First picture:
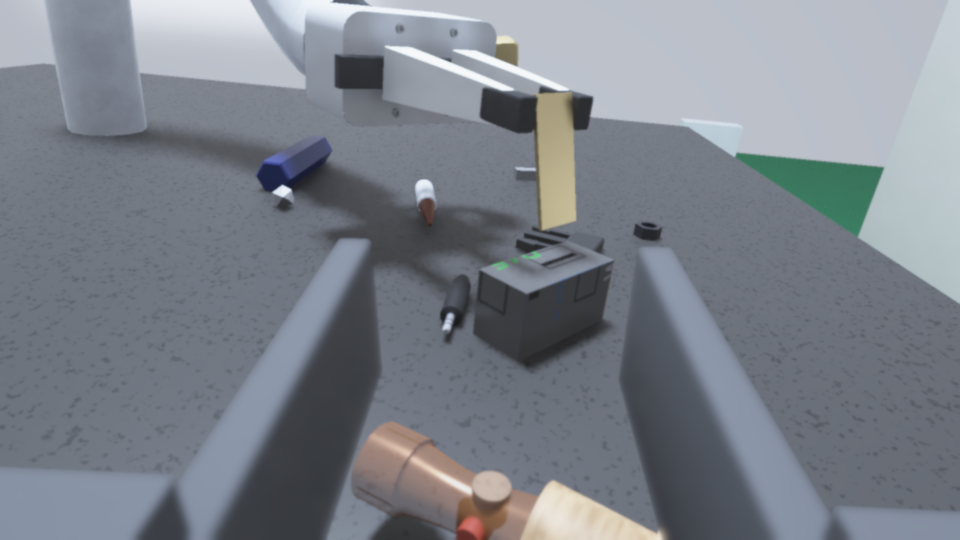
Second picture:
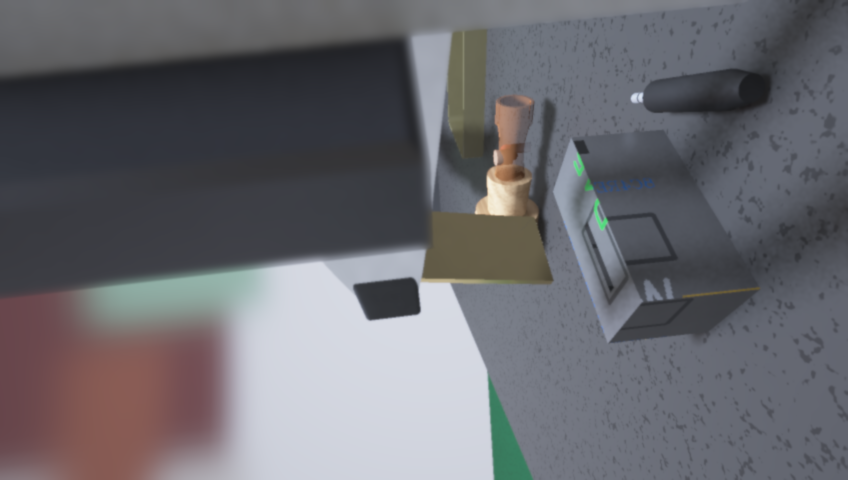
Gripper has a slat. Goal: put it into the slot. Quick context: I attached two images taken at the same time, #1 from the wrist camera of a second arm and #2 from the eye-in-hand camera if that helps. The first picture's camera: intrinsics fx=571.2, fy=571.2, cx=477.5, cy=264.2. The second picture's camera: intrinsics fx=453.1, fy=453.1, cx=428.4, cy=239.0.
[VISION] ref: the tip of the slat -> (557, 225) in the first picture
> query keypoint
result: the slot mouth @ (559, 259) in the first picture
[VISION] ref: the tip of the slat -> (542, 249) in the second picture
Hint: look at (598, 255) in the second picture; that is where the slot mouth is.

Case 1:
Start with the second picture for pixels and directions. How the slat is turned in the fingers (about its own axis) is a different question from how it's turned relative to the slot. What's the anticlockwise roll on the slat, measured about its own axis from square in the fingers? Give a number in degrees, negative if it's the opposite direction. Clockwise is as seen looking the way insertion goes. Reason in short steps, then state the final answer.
Across its tip, its midline runs from (533, 218) to (552, 282)
Square in the fingers, that would run from (535, 216) to (550, 284)
So it's rolled about 6° anticlockwise
Answer: 6

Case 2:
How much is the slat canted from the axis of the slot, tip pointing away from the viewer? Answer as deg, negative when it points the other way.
11

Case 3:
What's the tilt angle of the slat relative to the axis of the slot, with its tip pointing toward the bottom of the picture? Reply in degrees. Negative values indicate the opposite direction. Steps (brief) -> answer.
Tip at (542, 249)
30 mm back along its center line: (449, 246)
If it were straight, that would be at (446, 258)
The difference has a component of 12.0 px toward the top of the picture
At about 3.35 px/mm, that's 12.0 / 3.35 = 3.6 mm
Its back end leans asin(3.6 / 30) = 7° that way, so its tip points toward the bottom of the picture
Answer: 7
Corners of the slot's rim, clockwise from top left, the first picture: (539, 264), (572, 252), (578, 254), (544, 266)
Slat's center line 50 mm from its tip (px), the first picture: (553, 109)
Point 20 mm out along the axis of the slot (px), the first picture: (565, 218)
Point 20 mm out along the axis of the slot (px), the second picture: (535, 261)
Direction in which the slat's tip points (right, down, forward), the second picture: [0.97, 0.04, 0.25]
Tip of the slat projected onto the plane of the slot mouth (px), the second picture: (595, 244)
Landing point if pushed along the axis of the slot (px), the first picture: (552, 260)

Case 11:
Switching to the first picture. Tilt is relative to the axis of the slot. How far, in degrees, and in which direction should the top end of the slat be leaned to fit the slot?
11° to the right
